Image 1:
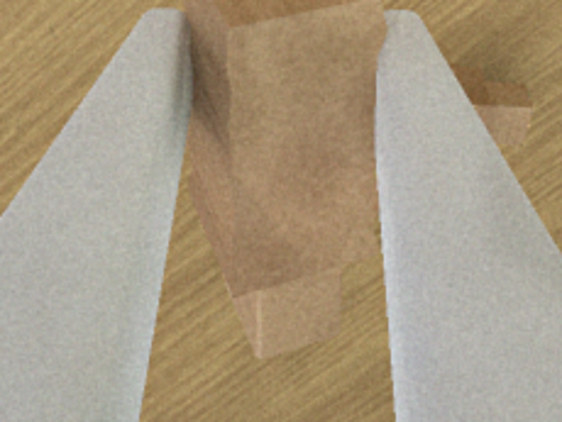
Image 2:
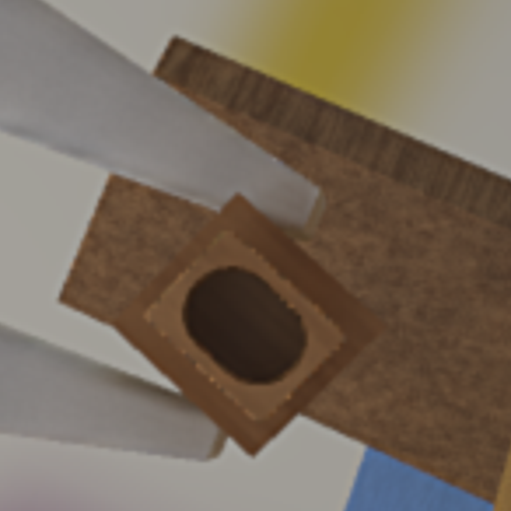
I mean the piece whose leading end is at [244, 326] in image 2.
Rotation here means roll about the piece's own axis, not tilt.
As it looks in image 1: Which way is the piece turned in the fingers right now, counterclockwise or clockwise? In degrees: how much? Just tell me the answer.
Counterclockwise, 22 degrees
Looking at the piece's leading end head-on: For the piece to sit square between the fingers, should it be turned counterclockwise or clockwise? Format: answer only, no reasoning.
Counterclockwise
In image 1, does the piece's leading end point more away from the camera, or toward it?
Away
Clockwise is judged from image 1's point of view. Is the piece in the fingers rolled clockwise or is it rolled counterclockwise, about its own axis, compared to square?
Counterclockwise
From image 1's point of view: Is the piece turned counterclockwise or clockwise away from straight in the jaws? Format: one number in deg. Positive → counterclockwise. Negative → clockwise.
22
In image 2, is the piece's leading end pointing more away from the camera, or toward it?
Toward
